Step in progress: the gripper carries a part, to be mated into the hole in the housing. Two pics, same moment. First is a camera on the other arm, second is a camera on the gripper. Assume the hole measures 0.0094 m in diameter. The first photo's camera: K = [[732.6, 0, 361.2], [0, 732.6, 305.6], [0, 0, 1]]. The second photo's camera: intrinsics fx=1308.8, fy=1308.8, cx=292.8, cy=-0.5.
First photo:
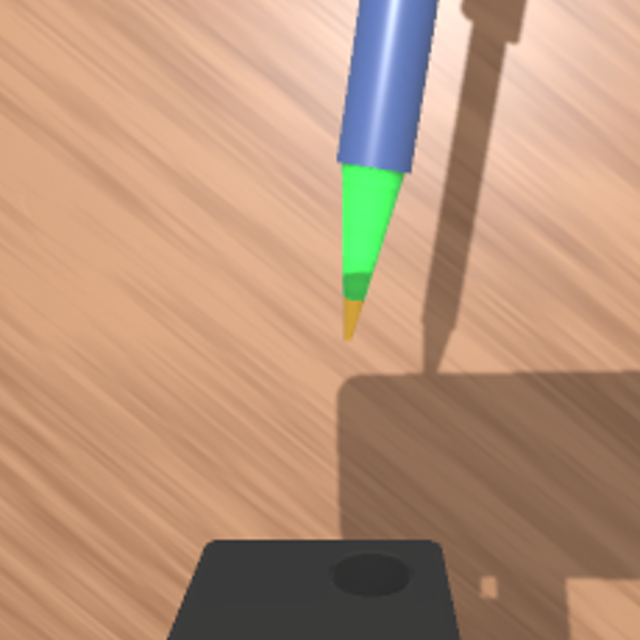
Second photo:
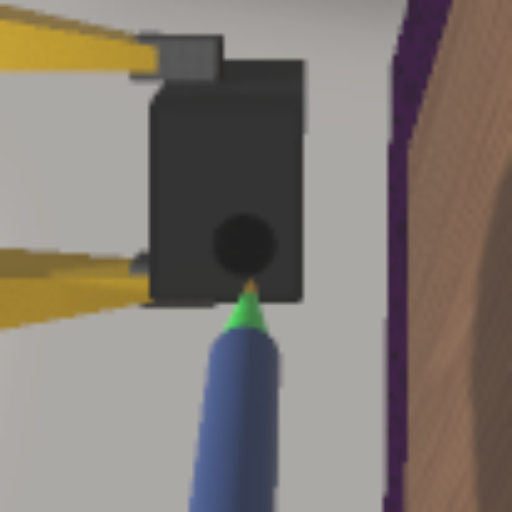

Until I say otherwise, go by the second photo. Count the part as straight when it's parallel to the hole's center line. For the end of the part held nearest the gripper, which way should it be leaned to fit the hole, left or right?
left
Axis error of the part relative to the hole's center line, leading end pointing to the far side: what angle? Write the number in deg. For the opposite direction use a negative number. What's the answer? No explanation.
-8
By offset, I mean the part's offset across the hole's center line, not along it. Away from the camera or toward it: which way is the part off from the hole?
toward
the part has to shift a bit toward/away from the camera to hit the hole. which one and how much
away, 3.0 mm
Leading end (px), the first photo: (347, 340)
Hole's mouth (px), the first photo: (371, 571)
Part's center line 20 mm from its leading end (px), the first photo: (374, 161)
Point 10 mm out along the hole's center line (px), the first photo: (371, 492)
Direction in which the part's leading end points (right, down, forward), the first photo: [-0.15, 0.97, 0.18]
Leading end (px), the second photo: (250, 283)
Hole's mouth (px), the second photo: (244, 245)
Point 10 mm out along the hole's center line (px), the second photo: (241, 265)
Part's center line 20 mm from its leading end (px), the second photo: (244, 361)
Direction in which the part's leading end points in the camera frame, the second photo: [0.00, -0.23, 0.97]
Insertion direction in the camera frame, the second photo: [0.01, -0.09, 1.00]
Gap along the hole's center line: 27.5 mm
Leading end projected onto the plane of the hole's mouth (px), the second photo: (258, 228)
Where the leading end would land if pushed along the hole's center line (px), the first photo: (348, 562)
